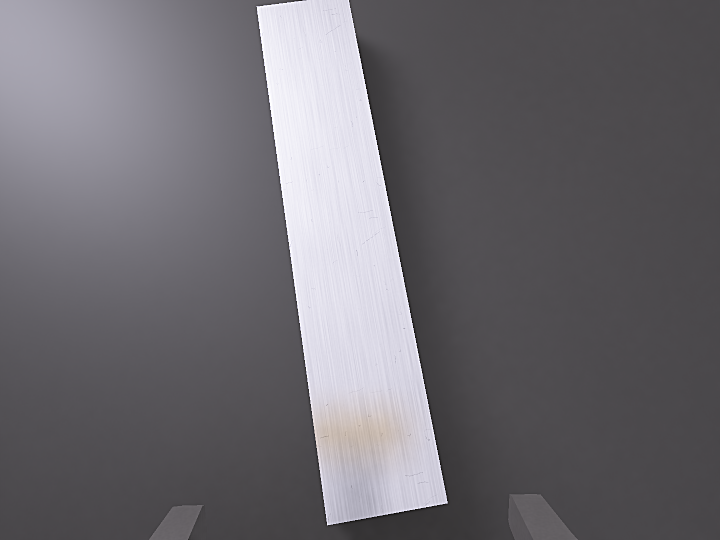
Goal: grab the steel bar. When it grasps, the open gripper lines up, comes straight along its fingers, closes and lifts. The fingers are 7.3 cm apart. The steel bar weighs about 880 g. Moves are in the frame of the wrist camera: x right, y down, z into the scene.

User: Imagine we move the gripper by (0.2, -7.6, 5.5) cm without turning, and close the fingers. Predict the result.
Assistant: It's held firmly, and lifts cleanly.
